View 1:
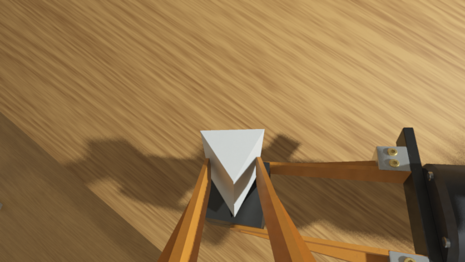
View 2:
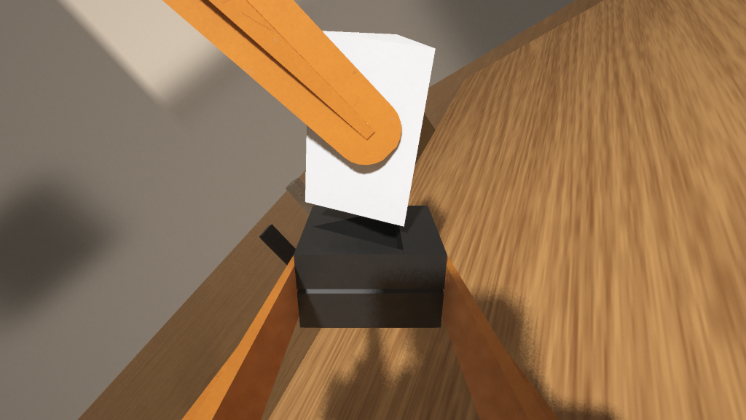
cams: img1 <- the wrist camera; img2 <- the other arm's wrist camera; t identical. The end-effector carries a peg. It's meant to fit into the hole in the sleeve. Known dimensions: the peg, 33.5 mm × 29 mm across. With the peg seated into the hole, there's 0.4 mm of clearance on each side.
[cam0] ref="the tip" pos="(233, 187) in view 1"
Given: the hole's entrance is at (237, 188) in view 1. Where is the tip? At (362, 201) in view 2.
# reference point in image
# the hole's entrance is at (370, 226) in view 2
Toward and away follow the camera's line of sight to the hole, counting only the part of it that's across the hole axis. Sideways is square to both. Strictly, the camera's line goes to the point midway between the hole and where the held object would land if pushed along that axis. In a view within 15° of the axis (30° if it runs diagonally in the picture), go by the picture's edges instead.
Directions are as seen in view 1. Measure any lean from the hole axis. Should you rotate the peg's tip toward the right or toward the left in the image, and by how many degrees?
Toward the right, 9°
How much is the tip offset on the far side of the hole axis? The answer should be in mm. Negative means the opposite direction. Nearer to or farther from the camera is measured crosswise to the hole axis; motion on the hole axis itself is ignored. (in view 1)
-2
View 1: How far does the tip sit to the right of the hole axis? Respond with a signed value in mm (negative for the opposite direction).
-2
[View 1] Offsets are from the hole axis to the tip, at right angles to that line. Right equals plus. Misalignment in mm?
-2 mm
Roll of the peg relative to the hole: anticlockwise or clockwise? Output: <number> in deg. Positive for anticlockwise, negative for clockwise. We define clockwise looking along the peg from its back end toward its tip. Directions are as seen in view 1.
13
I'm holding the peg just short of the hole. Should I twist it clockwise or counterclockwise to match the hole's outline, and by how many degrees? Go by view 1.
Clockwise, 13 degrees.
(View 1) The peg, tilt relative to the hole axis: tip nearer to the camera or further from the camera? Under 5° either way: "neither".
neither
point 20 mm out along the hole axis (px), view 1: (232, 178)
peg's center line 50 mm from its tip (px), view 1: (232, 146)
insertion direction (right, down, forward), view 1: [0.17, 0.53, 0.83]
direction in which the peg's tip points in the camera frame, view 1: [0.02, 0.60, 0.80]
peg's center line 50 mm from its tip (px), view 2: (379, 41)
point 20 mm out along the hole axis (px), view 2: (370, 171)
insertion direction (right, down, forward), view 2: [0.00, 0.92, 0.38]
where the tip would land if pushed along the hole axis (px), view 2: (362, 226)
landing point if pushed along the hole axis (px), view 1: (235, 192)
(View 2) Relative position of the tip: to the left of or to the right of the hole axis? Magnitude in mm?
left, 3 mm
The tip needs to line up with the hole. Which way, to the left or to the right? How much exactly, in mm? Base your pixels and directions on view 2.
right, 3 mm
